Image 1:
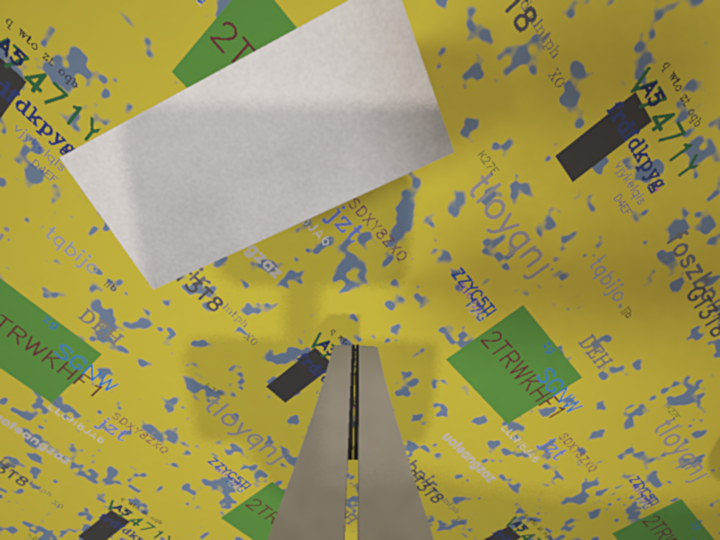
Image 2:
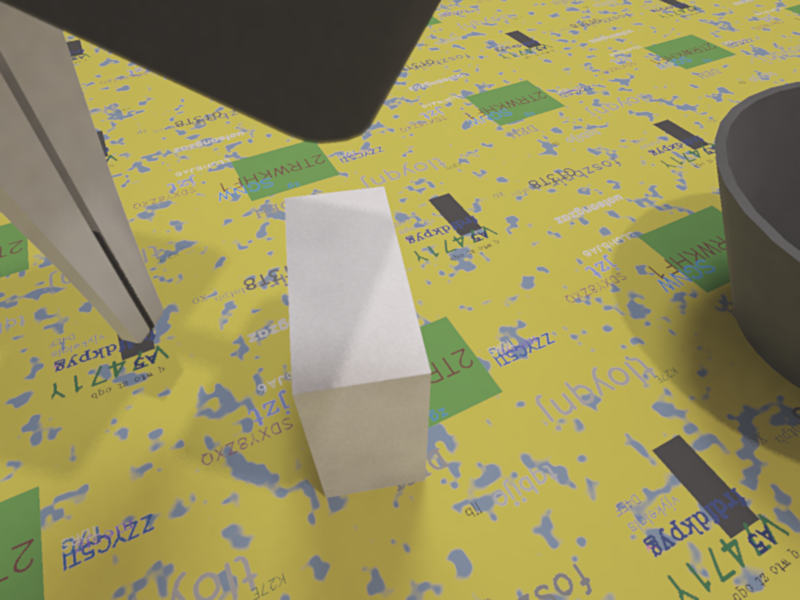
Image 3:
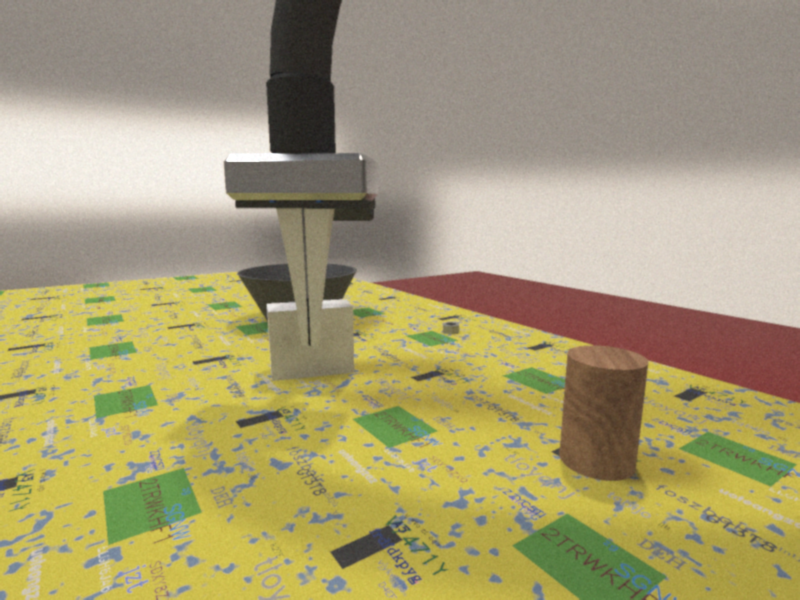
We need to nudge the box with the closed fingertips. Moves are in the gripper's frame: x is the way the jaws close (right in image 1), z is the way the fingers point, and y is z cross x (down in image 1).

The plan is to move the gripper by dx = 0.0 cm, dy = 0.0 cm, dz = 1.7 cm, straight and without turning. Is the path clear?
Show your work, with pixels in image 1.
Path of the gripper's tip: (355, 351) to (355, 323)
Height above the table: 4.3 cm to 2.6 cm
Nothing is in the way.
Answer: Yes.

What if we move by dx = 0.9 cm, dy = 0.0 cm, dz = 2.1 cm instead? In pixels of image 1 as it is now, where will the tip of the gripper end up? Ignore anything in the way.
(380, 318)

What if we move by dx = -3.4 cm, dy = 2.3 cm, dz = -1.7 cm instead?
(232, 453)

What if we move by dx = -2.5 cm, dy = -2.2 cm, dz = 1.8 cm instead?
(281, 262)

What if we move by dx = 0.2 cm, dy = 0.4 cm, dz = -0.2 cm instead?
(362, 366)

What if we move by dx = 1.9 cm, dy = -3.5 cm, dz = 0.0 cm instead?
(430, 240)

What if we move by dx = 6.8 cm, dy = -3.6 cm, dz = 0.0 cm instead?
(610, 242)

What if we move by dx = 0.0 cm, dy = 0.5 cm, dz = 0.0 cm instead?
(355, 365)

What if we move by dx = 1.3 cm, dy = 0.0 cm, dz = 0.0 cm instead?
(398, 352)
